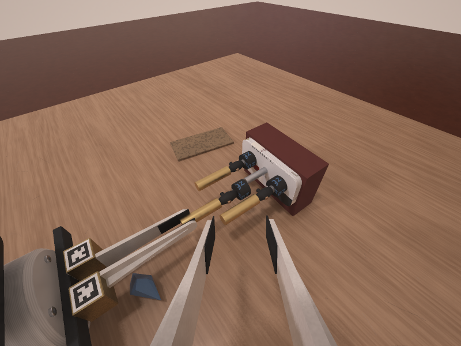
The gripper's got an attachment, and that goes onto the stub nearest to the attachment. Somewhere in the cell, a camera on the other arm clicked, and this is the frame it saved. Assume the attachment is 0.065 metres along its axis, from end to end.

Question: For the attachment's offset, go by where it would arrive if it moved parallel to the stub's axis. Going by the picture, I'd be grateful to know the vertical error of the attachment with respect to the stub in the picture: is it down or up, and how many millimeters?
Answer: Down, 4 mm
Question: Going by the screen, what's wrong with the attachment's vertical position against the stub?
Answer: It's low
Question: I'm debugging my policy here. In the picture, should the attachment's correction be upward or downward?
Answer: Upward
